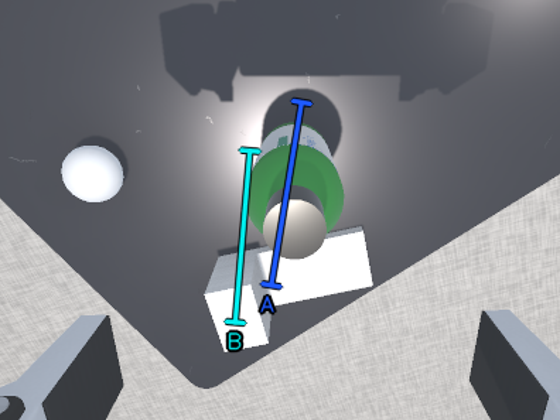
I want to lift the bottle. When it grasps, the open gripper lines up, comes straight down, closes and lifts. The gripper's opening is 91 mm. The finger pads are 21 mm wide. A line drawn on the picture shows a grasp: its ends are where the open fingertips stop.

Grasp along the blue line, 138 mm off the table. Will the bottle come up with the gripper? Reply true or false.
true
